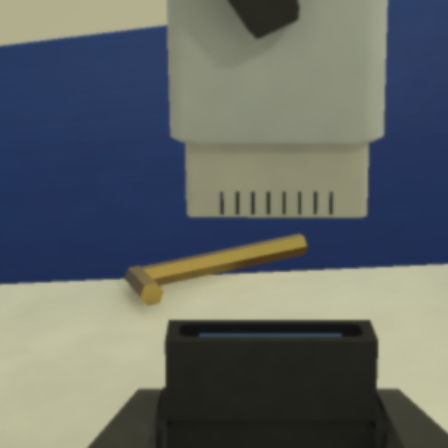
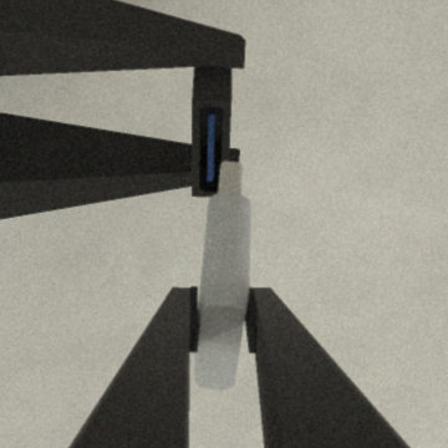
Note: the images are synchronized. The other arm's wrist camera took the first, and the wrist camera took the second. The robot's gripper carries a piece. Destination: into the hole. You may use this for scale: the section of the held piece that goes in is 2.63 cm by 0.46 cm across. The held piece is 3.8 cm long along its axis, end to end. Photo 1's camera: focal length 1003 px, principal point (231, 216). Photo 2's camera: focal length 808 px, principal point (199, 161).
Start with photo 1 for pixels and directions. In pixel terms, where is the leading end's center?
(276, 213)
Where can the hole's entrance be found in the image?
(270, 330)
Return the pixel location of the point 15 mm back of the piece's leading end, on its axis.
(276, 113)
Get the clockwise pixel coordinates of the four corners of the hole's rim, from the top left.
(179, 323), (359, 323), (364, 336), (178, 336)
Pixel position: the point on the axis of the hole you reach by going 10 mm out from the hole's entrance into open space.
(271, 265)
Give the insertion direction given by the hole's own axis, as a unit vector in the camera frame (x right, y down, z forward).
[0.00, 0.97, 0.24]
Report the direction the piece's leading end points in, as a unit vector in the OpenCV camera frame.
[0.01, 0.96, 0.27]
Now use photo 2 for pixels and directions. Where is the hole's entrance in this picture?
(210, 151)
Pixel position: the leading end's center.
(227, 204)
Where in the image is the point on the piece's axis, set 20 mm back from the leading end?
(223, 274)
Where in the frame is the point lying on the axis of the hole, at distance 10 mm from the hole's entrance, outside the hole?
(209, 180)
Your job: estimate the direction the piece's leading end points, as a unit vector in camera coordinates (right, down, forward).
[0.07, -0.66, 0.74]
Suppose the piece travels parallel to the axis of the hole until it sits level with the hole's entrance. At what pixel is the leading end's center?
(227, 154)
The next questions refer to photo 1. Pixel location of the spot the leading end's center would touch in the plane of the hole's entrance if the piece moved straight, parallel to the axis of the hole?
(275, 320)
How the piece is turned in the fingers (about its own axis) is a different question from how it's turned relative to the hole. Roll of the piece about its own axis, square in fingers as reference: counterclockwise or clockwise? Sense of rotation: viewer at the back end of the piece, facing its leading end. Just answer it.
clockwise
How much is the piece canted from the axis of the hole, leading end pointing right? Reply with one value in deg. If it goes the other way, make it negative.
1
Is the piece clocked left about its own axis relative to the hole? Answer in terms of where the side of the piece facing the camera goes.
yes
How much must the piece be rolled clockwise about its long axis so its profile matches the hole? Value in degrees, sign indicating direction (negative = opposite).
-3
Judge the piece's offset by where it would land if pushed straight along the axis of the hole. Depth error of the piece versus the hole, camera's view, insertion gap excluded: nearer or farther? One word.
farther
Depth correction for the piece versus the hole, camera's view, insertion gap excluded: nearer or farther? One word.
nearer
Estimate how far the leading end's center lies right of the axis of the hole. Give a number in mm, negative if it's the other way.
0.7
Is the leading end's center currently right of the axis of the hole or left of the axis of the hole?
right
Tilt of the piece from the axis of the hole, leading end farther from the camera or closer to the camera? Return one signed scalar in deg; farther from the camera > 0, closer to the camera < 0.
2
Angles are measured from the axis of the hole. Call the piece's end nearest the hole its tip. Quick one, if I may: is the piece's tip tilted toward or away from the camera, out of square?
Away
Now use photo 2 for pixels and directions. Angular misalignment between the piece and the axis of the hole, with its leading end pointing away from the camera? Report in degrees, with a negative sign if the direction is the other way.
1
